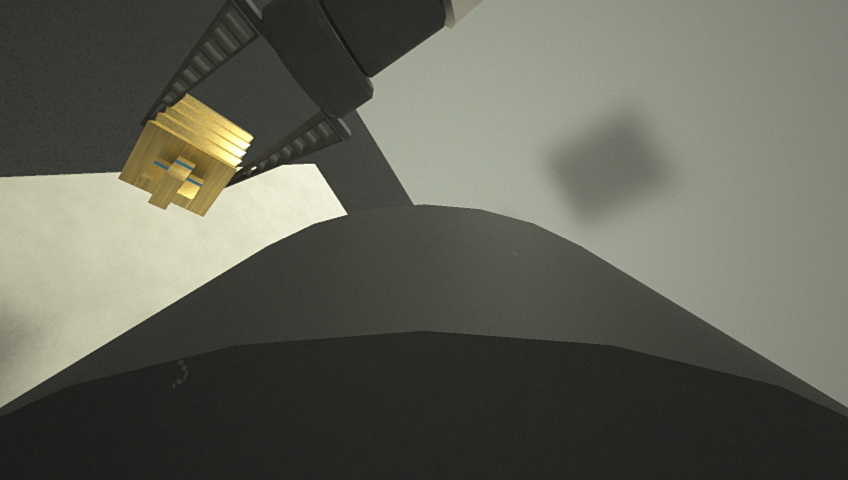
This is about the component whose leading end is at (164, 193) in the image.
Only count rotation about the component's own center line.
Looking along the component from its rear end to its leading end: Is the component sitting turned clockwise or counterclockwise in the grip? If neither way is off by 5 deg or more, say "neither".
clockwise

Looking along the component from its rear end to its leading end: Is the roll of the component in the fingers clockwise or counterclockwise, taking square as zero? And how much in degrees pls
clockwise, 15.1 deg

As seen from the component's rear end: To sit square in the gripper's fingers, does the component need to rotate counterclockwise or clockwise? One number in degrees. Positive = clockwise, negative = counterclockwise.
-15.1
